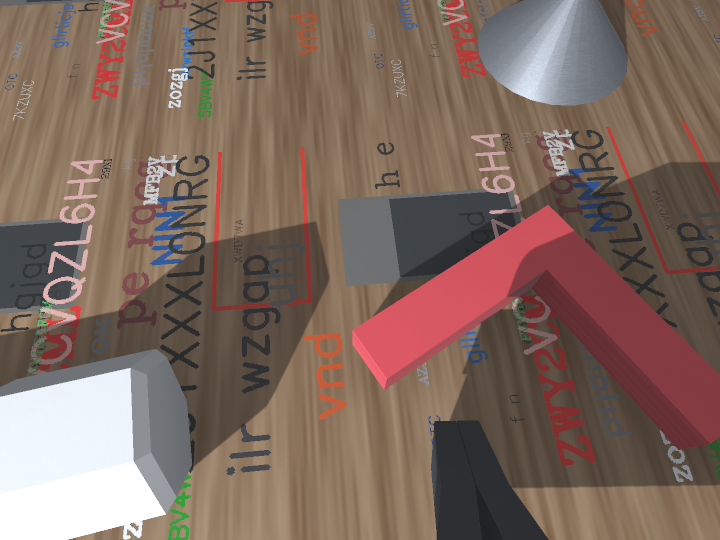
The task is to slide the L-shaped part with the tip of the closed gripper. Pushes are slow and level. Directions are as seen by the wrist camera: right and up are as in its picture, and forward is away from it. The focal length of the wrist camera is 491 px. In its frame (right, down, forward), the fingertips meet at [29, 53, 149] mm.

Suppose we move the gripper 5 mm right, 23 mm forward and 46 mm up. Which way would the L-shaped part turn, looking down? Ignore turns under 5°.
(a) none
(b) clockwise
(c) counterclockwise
b

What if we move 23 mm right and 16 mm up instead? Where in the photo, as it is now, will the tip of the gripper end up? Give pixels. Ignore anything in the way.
[528, 390]

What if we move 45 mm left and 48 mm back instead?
[282, 527]

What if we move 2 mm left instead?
[449, 444]
